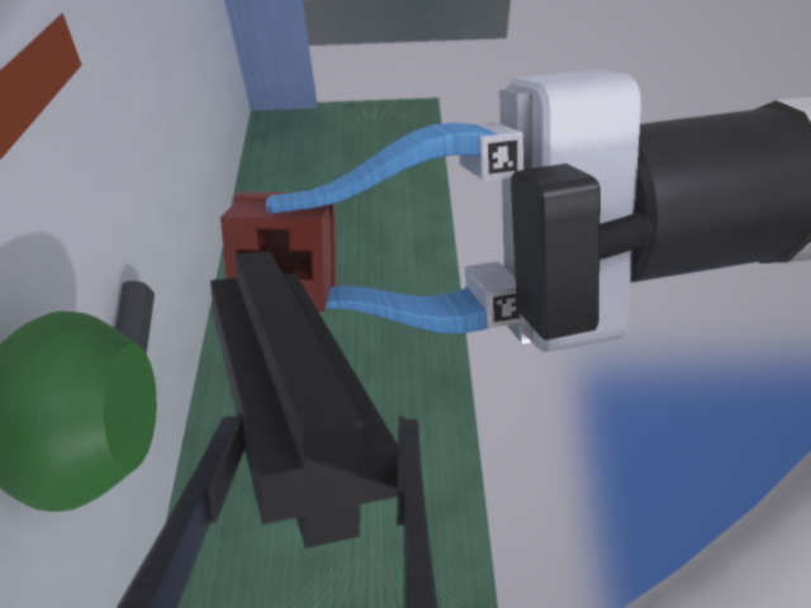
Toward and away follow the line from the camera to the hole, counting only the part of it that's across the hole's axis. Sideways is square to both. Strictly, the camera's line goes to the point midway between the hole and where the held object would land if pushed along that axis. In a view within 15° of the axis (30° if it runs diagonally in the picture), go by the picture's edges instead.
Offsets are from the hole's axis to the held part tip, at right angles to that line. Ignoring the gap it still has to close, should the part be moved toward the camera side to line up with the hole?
No
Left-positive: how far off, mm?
1.5 mm
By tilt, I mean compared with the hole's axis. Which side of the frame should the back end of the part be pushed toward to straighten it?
Left
